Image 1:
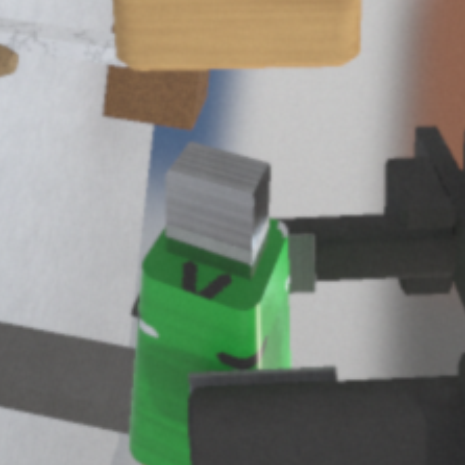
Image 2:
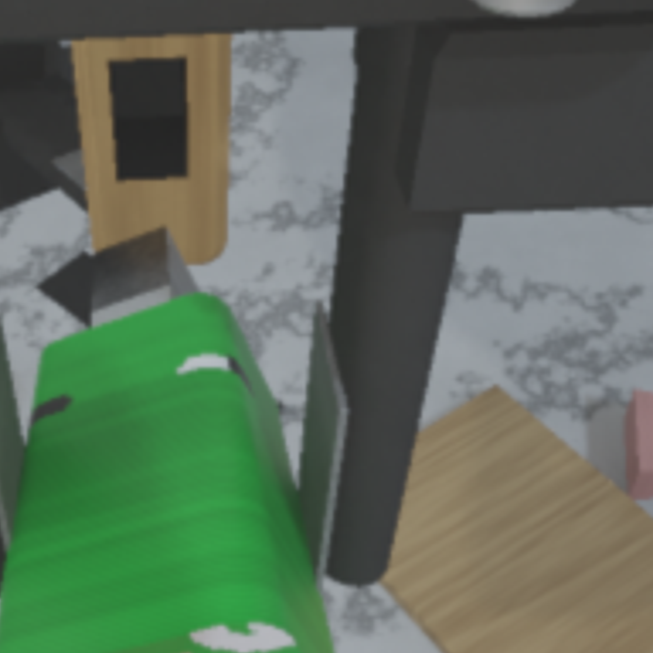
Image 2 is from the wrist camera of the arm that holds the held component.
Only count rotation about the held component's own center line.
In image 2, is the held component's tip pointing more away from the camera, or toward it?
away
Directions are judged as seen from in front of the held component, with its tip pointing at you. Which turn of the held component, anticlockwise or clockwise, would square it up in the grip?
anticlockwise
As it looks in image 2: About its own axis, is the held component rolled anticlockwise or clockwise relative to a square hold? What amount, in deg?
21° anticlockwise
